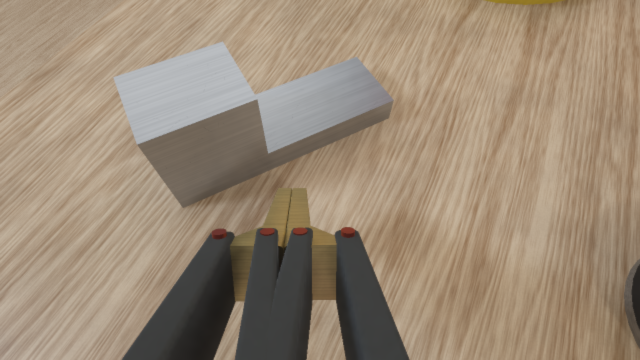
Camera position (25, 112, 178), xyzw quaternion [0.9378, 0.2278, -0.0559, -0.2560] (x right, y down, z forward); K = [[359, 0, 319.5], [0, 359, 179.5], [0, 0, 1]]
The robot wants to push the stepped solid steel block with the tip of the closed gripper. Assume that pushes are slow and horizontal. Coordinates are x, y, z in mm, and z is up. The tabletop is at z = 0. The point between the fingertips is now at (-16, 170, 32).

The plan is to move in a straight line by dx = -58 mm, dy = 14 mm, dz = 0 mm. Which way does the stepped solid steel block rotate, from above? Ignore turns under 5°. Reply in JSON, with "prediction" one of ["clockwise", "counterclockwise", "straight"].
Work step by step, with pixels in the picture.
The push goes from (292, 209) to (204, 139).
In the picture, it goes mostly left.
The center of mass is at (241, 122). Projected to the push's height, it's at (238, 111).
The push's line passes below the center of mass.
Pushing left, below the center of mass, turns it clockwise.
Answer: {"prediction": "clockwise"}
